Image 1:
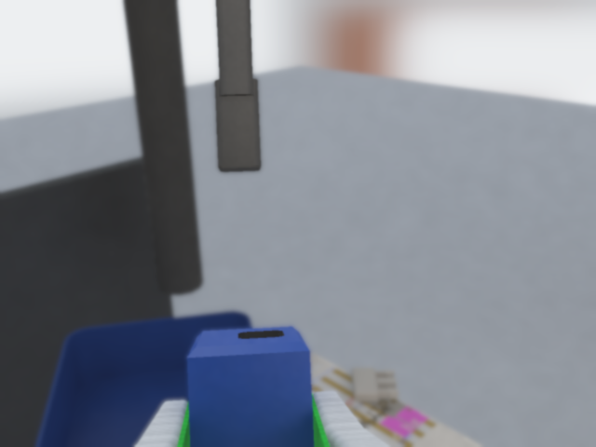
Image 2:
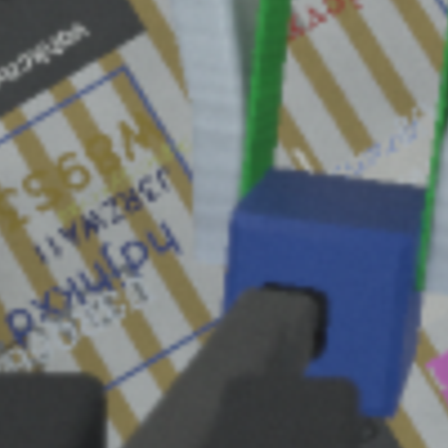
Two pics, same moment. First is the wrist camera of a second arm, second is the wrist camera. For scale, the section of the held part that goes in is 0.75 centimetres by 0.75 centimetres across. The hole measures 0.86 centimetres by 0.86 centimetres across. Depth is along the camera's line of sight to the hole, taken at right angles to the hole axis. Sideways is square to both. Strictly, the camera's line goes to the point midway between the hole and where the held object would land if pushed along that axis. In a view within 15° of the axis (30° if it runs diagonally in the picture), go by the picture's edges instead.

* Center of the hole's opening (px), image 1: (260, 334)
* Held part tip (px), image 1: (239, 170)
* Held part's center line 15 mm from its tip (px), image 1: (236, 84)
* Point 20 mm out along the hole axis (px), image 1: (256, 227)
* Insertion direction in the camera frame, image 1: [0.04, 1.00, -0.02]
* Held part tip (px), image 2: (275, 328)
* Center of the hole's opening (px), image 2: (290, 322)
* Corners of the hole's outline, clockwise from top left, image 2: (255, 280), (332, 290), (324, 363), (249, 353)
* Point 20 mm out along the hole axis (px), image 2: (258, 374)
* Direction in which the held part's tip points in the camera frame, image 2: [0.10, -0.26, 0.96]
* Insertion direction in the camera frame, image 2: [0.10, -0.26, 0.96]
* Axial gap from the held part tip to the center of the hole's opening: 30.0 mm
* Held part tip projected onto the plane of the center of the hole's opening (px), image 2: (320, 255)
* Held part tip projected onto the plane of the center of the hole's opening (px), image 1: (246, 342)
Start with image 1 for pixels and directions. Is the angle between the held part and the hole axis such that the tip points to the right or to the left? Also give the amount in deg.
0°
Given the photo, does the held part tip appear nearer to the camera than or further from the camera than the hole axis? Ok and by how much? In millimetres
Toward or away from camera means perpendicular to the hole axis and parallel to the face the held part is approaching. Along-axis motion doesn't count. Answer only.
Nearer, 8.0 mm
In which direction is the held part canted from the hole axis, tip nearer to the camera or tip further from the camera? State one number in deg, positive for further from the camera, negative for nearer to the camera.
0
